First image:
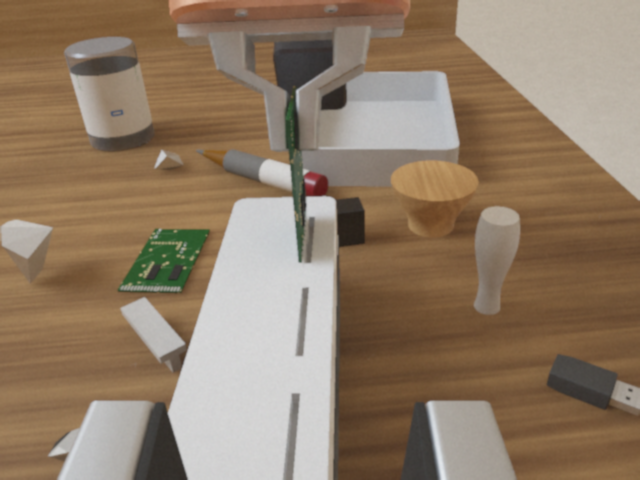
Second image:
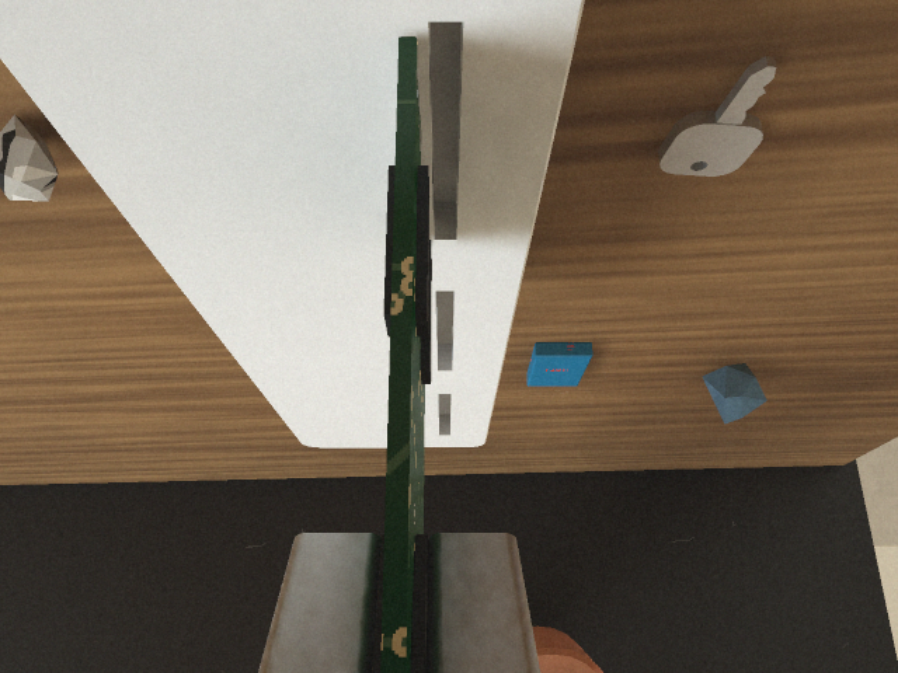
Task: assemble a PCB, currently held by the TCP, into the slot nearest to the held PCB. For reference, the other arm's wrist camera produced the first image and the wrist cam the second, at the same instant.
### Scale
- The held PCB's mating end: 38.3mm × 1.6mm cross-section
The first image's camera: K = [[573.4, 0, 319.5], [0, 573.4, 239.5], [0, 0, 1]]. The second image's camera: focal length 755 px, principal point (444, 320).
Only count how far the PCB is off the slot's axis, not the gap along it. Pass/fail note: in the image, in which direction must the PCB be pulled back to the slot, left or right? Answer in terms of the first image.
Right
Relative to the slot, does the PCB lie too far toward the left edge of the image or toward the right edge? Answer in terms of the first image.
It lies too far toward the left edge.
